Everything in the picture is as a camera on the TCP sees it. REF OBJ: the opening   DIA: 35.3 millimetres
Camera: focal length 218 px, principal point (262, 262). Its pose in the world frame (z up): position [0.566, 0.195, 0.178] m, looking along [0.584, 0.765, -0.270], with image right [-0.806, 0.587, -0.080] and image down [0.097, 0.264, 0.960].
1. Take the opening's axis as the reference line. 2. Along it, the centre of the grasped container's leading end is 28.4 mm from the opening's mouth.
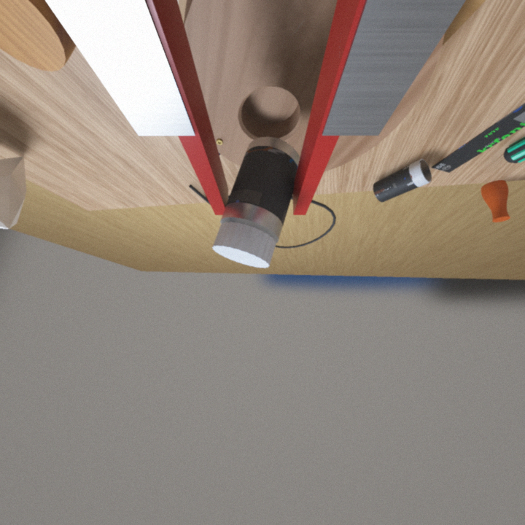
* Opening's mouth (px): (270, 118)
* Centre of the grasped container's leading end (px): (274, 156)
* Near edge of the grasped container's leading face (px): (274, 137)
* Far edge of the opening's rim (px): (271, 141)
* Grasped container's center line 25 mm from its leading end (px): (261, 195)
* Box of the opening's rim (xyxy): [241, 89, 300, 141]
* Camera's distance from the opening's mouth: 15.7 cm
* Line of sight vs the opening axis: 42.6 deg
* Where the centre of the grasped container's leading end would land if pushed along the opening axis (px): (274, 115)
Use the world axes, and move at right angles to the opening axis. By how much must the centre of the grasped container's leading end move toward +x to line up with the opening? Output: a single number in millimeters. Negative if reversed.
2.9
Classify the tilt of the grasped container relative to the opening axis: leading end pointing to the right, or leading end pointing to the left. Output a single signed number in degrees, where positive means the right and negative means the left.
16.9
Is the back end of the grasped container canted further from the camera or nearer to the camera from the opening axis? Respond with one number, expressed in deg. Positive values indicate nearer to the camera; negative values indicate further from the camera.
-0.4
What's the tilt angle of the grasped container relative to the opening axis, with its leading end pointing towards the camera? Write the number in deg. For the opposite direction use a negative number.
0.4
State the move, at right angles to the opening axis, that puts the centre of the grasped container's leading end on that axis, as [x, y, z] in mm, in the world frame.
[2.9, 0.5, 0.1]
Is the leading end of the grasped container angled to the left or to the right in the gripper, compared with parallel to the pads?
Right
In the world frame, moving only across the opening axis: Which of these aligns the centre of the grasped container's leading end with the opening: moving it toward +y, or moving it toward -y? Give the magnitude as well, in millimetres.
0.5 mm +y
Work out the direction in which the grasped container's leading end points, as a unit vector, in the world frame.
[-0.20, 0.09, -0.98]
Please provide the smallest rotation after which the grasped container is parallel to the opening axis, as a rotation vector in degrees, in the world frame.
[-9, -14, 1]
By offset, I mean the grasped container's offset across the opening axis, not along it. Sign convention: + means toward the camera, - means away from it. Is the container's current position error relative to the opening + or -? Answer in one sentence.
The error is +.
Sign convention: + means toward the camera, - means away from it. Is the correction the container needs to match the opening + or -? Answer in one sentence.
The correction is -.
